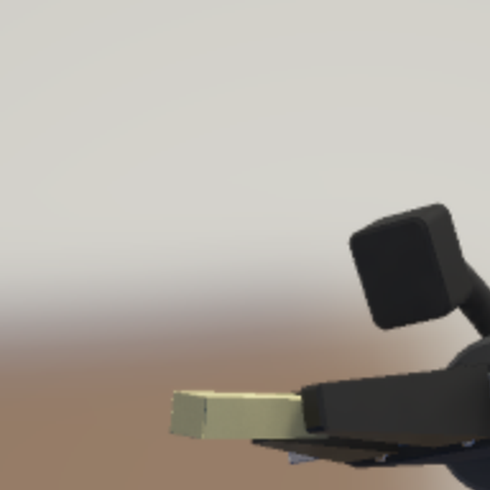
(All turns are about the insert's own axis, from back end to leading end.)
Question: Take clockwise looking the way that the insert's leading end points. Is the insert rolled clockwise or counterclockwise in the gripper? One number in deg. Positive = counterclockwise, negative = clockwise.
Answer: 17
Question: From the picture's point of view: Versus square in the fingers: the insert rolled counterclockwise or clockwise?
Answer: Clockwise
